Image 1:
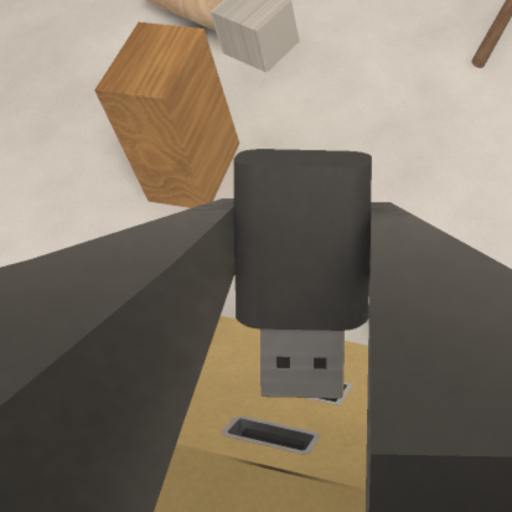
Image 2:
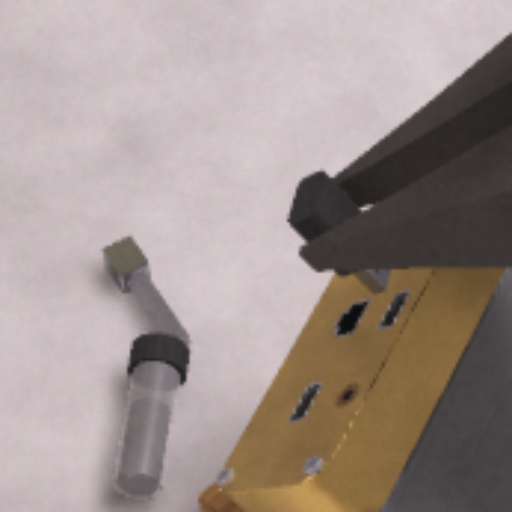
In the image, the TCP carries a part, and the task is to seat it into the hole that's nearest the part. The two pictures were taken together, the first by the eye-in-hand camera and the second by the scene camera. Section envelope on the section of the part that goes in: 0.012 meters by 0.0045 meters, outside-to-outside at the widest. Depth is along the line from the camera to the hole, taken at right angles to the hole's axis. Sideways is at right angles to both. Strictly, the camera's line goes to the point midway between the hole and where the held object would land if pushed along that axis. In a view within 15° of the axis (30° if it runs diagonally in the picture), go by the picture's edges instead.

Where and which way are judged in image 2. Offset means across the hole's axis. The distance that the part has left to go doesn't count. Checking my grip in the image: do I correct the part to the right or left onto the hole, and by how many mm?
Left, 4 mm
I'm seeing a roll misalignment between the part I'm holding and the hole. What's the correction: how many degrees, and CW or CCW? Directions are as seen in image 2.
14° CW
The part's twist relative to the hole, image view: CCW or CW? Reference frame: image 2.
CCW
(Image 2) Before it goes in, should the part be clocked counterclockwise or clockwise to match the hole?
clockwise
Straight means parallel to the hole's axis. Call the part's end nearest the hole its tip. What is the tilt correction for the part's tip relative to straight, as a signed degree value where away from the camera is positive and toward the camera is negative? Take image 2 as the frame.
-5°
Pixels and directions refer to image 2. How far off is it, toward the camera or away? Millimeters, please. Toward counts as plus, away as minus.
-2 mm
